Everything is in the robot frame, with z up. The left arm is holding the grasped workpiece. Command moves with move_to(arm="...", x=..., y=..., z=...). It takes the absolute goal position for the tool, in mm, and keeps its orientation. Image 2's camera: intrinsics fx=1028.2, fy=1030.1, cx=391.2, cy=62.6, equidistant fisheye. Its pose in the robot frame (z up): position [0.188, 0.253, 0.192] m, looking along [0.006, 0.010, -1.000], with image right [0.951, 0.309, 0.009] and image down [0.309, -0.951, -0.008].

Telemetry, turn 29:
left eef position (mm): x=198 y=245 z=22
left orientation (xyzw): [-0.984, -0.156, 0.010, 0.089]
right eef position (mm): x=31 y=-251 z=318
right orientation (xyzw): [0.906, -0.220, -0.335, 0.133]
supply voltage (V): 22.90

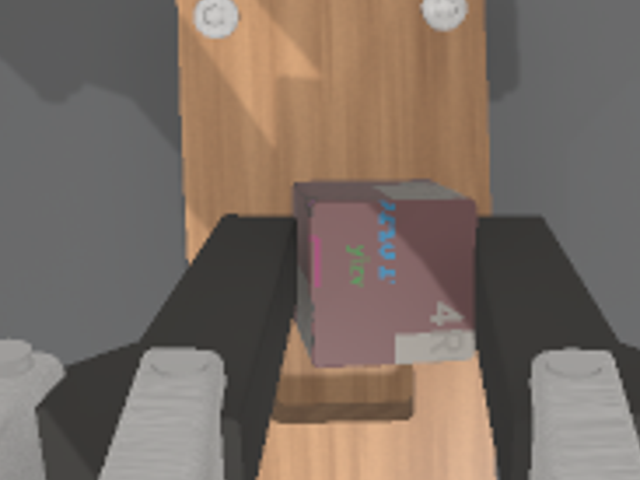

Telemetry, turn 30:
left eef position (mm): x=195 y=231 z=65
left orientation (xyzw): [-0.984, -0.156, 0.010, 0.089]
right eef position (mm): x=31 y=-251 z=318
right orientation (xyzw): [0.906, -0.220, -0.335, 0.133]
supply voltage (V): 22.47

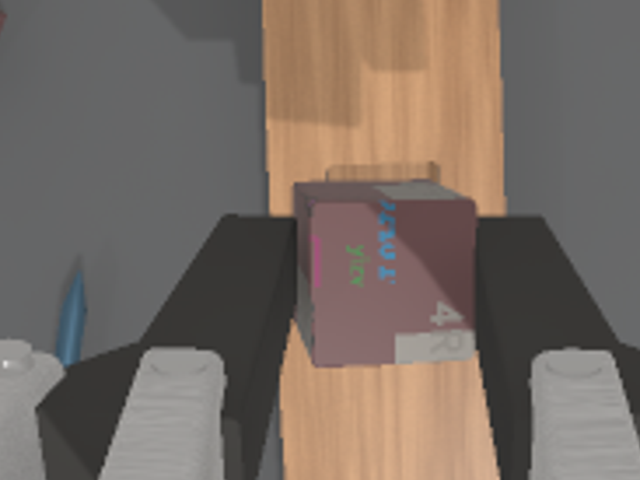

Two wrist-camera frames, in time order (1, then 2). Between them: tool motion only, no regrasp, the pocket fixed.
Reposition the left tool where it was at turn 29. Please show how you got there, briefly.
Now at x=195 y=231 z=65
Move by x=3 y=14 z=-43
x: 195 + 3 = 198
y: 231 + 14 = 245
z: 65 - 43 = 22
Answer: move_to(arm="left", x=198, y=245, z=22)

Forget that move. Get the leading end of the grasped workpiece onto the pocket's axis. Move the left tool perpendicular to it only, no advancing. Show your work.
Now at x=195 y=231 z=65
Move by x=4 y=-1 z=0
x: 195 + 4 = 199
y: 231 - 1 = 230
z: 65 + 0 = 65
Answer: move_to(arm="left", x=199, y=230, z=65)
